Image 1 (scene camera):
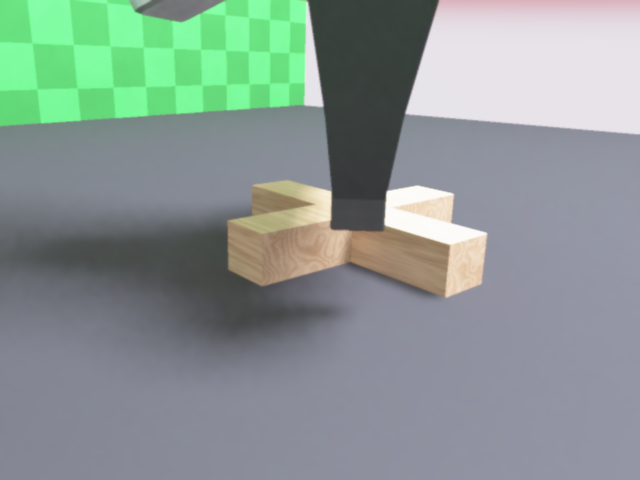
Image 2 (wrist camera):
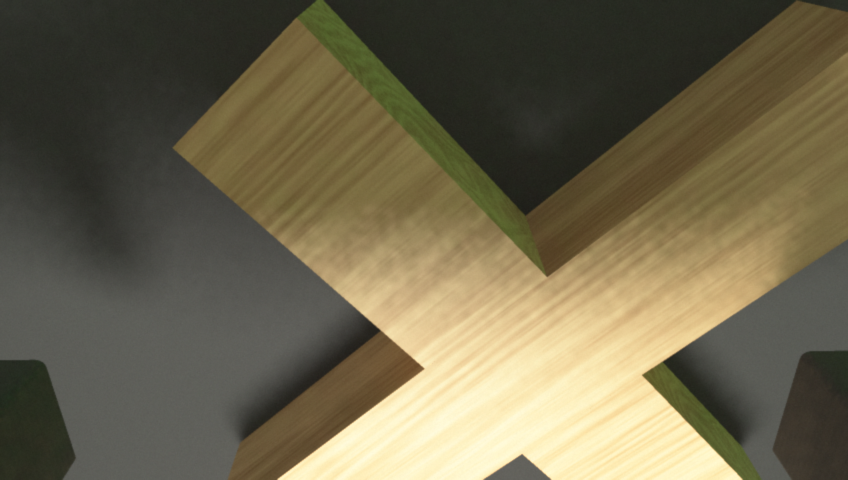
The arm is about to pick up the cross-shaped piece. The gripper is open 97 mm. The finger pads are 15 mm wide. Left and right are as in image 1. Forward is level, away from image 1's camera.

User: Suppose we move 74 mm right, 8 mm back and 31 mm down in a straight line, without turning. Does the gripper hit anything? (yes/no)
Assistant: yes
